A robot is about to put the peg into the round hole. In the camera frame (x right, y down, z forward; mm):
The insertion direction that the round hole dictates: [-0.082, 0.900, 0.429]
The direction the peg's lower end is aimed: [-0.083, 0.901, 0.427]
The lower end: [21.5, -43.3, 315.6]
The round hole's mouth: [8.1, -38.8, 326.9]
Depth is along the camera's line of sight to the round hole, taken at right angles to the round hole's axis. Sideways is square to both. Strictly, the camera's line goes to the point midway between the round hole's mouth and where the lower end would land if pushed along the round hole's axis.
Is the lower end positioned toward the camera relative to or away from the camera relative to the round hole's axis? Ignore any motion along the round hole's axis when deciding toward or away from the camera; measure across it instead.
Toward
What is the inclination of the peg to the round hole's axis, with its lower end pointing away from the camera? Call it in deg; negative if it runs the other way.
0
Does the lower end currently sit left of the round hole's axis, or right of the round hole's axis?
Right
